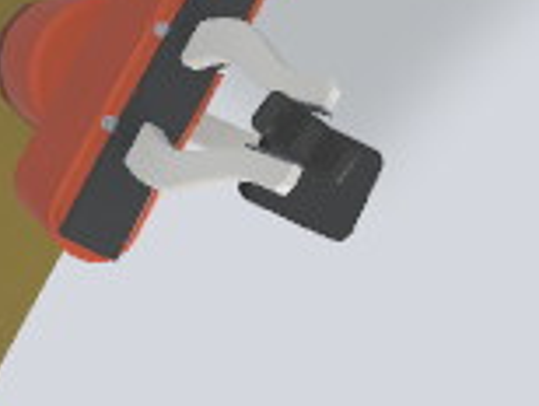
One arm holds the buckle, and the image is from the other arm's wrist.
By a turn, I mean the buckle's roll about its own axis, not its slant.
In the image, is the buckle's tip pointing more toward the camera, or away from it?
Toward

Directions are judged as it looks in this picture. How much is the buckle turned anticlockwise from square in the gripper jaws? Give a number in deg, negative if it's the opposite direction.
-9

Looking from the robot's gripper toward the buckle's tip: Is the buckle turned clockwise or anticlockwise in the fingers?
Anticlockwise

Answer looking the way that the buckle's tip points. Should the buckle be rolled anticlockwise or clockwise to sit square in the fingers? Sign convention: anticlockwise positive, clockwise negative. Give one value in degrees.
-9

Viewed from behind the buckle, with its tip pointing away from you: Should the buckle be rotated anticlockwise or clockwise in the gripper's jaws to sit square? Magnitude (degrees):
9° clockwise
